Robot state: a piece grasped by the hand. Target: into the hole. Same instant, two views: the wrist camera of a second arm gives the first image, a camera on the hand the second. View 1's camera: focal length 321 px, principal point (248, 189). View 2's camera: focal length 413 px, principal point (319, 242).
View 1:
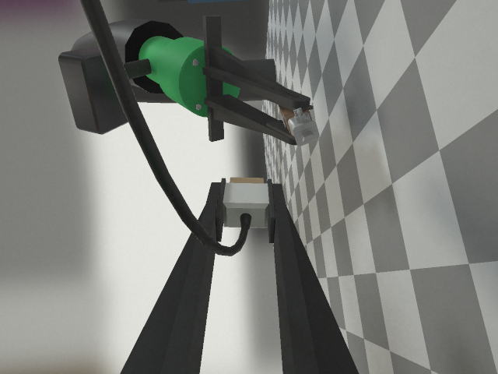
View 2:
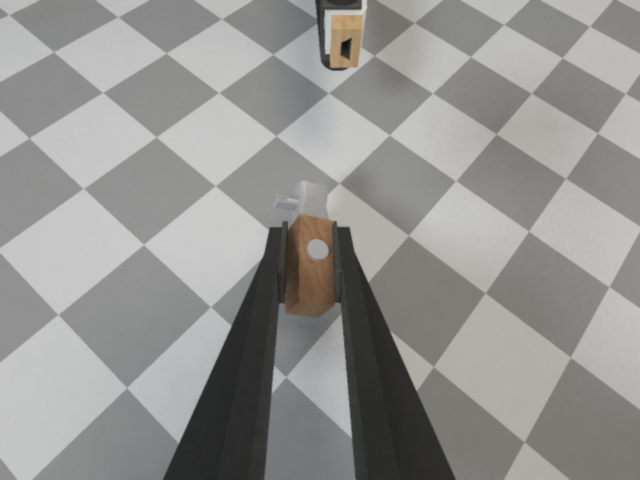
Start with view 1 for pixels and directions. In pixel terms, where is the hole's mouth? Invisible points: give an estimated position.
(246, 186)

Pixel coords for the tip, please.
(308, 137)

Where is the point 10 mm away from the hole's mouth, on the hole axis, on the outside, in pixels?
(247, 175)

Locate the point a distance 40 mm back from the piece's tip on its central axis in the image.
(292, 112)

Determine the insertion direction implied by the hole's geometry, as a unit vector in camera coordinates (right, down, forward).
[-0.01, 0.53, -0.85]

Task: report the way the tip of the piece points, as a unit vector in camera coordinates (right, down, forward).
[0.09, 0.53, -0.85]

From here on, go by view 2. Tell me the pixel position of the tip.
(309, 182)

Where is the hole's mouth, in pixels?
(345, 49)

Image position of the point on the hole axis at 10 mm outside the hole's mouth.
(346, 73)

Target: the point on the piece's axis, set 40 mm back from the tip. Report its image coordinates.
(309, 285)

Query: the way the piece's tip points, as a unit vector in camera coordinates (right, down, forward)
[-0.01, -0.88, 0.47]

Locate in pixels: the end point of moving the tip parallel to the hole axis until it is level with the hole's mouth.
(308, 115)

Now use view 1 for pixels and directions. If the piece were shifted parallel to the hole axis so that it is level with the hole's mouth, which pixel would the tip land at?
(318, 164)

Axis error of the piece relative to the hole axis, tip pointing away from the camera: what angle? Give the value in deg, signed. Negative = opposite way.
1.2

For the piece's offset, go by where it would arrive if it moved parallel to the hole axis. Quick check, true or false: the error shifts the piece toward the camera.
True

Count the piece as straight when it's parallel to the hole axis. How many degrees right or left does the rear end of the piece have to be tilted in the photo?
5.5° right.

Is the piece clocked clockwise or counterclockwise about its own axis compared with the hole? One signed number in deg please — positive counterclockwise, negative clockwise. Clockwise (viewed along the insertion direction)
-21.8

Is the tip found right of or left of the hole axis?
right

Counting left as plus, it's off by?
-33.3 mm

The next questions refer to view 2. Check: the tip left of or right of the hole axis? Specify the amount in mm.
left, 13.5 mm

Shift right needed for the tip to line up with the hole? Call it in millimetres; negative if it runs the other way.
13.5

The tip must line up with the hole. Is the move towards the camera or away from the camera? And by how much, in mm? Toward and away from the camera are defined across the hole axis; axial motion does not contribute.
towards, 30.9 mm

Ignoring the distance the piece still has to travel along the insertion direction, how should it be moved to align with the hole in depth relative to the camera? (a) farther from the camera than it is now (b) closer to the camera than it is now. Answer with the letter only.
b
